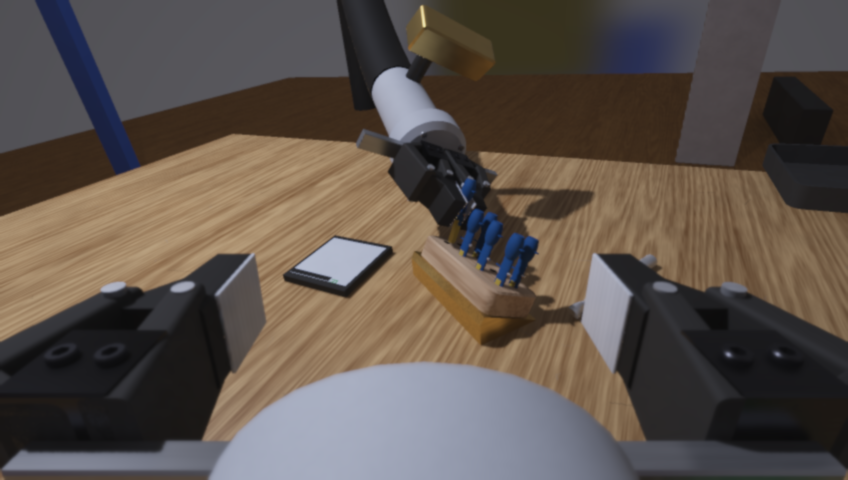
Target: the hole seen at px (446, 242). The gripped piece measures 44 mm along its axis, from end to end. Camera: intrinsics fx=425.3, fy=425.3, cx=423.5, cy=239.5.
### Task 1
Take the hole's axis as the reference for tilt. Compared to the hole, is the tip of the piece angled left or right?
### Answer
Right.
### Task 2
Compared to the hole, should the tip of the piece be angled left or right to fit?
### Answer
Left.
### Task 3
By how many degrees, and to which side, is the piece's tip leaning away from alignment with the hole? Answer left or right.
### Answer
3 degrees, right
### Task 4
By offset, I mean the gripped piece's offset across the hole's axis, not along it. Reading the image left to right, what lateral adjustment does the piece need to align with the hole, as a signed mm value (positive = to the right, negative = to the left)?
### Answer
-2.7 mm
